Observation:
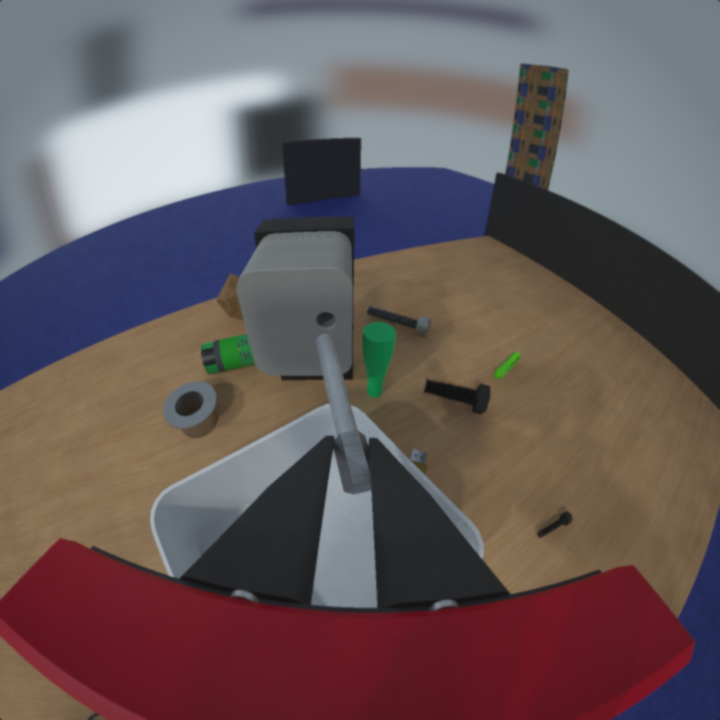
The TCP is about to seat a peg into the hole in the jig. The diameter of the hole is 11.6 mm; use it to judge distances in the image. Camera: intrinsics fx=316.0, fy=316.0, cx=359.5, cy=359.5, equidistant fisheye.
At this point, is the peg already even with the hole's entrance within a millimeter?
no
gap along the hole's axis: 24 mm
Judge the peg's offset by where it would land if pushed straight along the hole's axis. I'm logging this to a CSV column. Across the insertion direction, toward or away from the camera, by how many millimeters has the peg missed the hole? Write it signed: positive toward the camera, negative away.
5
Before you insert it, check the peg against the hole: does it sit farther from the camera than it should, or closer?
Closer
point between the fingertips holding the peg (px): (351, 440)
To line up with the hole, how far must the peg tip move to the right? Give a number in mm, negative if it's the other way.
0
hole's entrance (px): (325, 320)
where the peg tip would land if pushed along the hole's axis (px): (326, 314)
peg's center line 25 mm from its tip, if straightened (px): (321, 374)
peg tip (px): (324, 340)
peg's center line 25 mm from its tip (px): (333, 377)
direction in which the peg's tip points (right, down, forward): [-0.24, -0.75, 0.62]
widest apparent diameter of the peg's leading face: 17 px
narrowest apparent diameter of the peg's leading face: 12 px
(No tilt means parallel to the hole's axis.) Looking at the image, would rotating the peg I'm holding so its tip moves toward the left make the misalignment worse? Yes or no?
Yes
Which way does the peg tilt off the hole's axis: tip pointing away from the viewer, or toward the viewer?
toward
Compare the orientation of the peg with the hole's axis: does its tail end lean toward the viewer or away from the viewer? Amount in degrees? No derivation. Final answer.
5 degrees away
